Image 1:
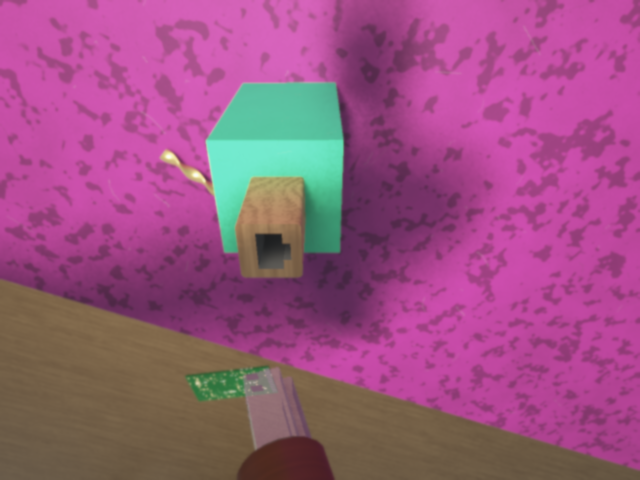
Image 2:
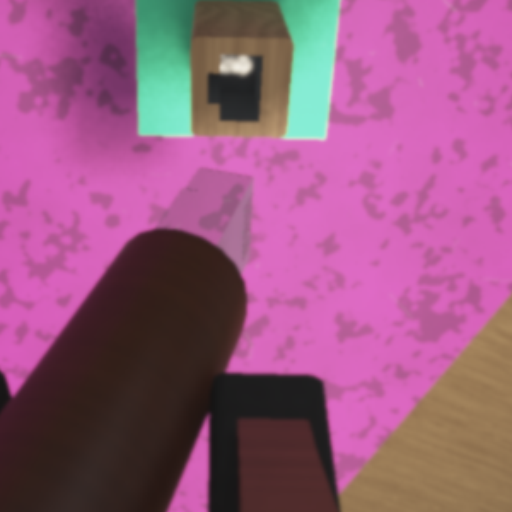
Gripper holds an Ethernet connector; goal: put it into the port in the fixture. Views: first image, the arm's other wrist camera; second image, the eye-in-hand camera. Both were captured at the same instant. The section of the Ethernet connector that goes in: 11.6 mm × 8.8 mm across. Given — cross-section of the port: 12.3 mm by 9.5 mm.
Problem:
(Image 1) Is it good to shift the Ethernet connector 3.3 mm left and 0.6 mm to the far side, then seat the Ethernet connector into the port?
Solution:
Not yet. Swing the Ethernet connector's rear end 17° left and 8° to the far side, pivoting on its tip. Then make that move, and slide it straight in.
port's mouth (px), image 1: (269, 251)
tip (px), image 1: (263, 392)
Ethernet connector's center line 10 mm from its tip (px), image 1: (274, 439)
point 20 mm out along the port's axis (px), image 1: (261, 301)
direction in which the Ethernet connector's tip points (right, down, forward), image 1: [-0.31, -0.46, 0.83]
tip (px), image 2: (225, 212)
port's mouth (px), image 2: (240, 89)
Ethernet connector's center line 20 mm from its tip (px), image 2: (165, 320)
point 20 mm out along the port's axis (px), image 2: (245, 133)
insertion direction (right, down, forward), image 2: [0.01, -0.46, 0.89]
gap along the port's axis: 44.5 mm
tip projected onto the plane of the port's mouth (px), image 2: (221, 88)
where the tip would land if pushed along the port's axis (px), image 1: (281, 251)
